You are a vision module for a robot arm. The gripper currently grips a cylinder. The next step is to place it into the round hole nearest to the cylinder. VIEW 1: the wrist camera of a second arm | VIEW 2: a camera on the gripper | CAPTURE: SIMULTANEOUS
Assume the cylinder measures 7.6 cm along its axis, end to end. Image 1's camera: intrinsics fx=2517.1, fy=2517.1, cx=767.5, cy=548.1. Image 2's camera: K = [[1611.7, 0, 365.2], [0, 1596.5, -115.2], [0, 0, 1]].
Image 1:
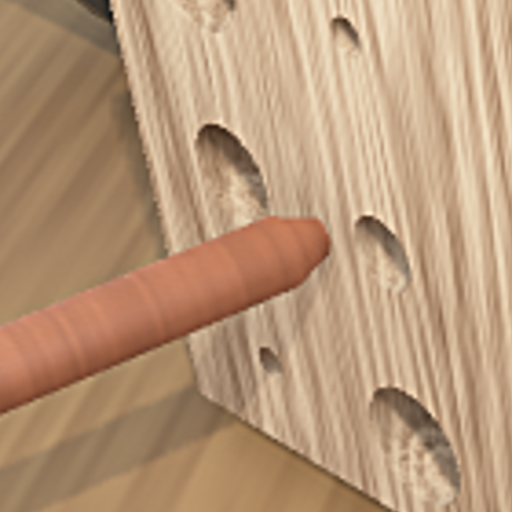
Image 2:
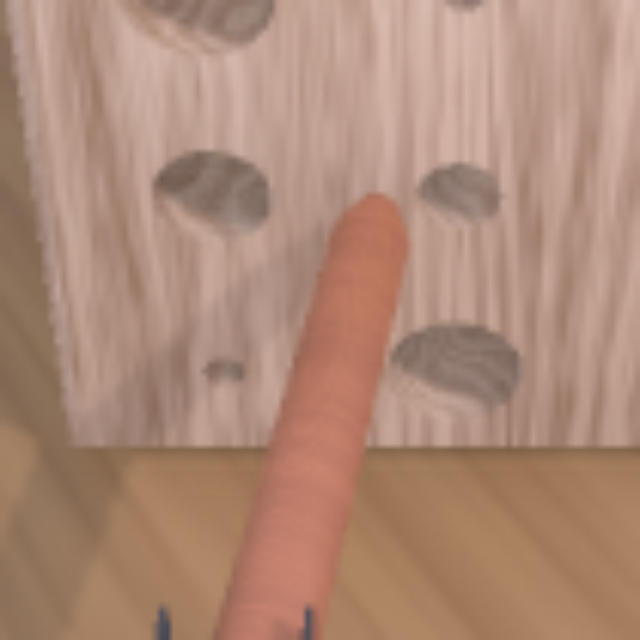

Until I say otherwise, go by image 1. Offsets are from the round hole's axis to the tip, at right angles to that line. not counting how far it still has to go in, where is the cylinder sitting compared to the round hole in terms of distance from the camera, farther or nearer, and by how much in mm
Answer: farther, 7 mm
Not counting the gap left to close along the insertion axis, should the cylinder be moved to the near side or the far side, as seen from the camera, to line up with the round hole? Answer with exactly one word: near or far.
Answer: near
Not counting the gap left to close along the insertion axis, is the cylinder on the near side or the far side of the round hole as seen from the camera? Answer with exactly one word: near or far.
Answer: far
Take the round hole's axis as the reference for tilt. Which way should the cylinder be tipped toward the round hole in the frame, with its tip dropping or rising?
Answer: rising
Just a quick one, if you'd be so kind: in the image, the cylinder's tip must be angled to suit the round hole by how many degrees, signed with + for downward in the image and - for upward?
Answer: -6°
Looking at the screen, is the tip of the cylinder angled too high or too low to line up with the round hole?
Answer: Too low
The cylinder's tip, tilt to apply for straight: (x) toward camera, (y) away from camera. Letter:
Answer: y
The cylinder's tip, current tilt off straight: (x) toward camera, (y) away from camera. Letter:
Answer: x
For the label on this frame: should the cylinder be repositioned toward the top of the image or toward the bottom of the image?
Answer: Bottom
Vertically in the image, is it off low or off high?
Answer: High
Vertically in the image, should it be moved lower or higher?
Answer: Lower
